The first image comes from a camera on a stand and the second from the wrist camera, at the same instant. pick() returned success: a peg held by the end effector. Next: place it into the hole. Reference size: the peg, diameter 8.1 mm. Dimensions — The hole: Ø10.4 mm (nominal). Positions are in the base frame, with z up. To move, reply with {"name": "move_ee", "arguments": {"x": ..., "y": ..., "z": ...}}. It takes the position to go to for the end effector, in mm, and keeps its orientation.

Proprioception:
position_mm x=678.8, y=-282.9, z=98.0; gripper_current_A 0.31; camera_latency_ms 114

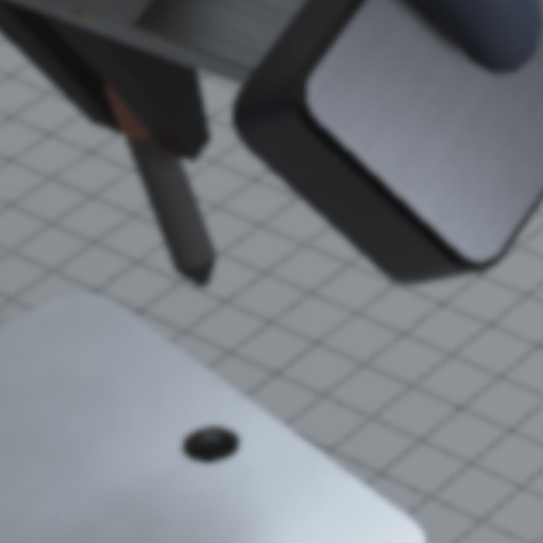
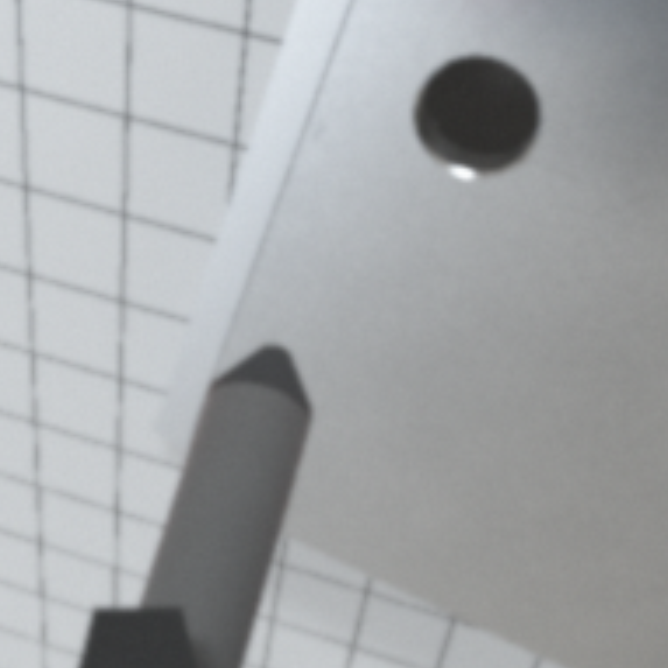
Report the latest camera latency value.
114 ms

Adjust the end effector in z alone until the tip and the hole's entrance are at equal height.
{"name": "move_ee", "arguments": {"x": 678.8, "y": -282.9, "z": 67.5}}

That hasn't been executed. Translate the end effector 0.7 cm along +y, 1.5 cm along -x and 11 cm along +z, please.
{"name": "move_ee", "arguments": {"x": 663.8, "y": -275.9, "z": 208.0}}
